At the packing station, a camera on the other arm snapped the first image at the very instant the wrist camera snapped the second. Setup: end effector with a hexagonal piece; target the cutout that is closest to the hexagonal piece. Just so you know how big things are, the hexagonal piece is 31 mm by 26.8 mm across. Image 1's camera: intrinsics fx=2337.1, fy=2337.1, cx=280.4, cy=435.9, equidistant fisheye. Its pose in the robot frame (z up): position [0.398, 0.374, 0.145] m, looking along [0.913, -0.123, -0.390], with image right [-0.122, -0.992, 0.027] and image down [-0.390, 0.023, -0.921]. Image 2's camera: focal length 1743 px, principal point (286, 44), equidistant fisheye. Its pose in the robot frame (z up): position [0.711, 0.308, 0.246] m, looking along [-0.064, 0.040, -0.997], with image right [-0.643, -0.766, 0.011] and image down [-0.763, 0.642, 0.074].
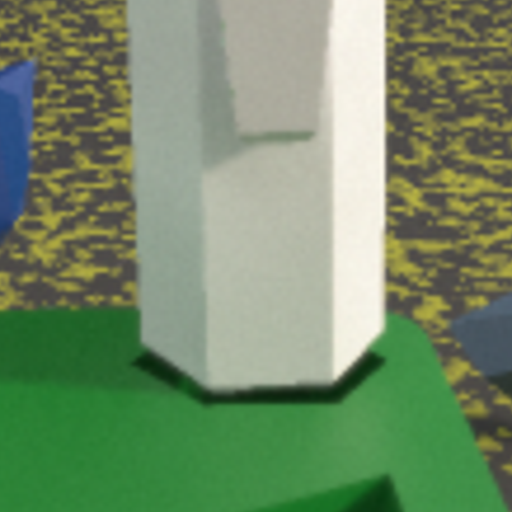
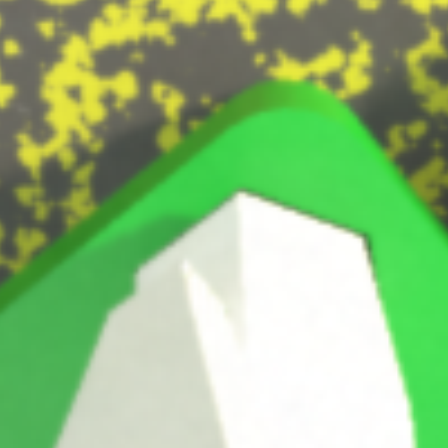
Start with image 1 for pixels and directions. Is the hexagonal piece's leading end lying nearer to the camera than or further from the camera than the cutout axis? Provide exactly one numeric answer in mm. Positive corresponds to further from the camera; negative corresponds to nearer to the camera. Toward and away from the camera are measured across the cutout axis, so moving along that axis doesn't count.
1.5
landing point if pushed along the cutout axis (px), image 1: (262, 357)
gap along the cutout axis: 1.9 mm
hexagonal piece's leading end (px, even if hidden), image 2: (258, 311)
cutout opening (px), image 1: (259, 361)
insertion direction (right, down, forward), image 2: [-0.01, -0.07, 1.00]
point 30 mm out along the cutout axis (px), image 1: (265, 134)
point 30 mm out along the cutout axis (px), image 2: (262, 384)
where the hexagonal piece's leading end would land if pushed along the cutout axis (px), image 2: (258, 308)
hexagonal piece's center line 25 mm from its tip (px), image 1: (259, 163)
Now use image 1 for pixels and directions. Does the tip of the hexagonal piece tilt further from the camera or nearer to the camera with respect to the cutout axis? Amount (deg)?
further, 7°
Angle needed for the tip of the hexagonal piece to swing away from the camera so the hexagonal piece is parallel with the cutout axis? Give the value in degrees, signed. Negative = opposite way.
-7
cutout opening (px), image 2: (262, 319)
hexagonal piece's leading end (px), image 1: (262, 343)
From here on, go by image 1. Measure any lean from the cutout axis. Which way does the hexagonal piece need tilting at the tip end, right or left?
Left
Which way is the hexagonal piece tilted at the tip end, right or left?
Right
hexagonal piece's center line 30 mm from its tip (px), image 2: (266, 408)
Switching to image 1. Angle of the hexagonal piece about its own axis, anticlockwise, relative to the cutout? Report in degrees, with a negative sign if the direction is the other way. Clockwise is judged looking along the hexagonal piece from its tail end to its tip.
-1
